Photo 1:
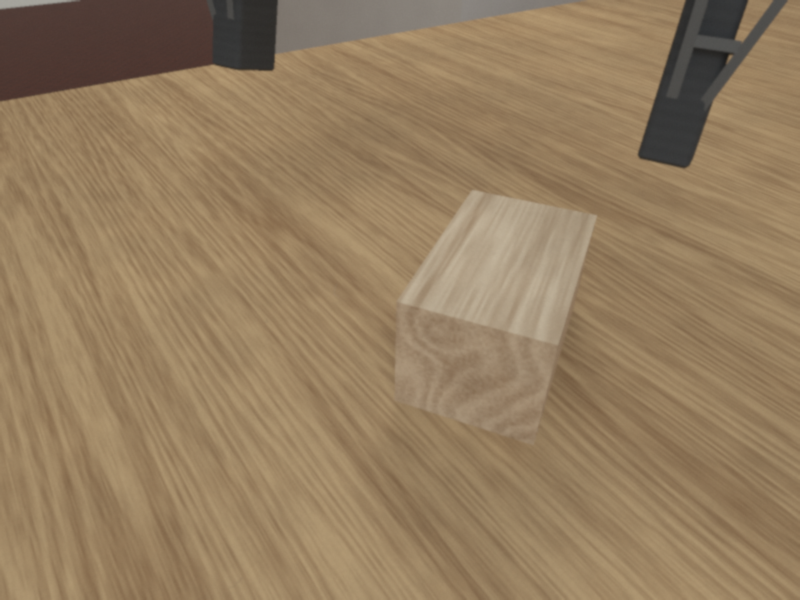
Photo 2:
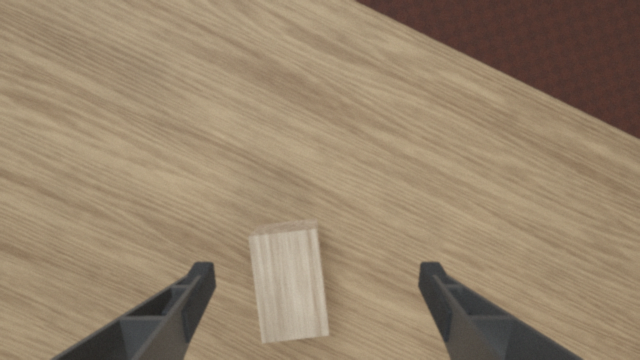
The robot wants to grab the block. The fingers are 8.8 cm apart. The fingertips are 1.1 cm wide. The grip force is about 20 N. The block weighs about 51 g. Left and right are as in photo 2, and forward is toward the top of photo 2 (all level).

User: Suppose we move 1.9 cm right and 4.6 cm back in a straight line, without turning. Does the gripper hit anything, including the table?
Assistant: No.
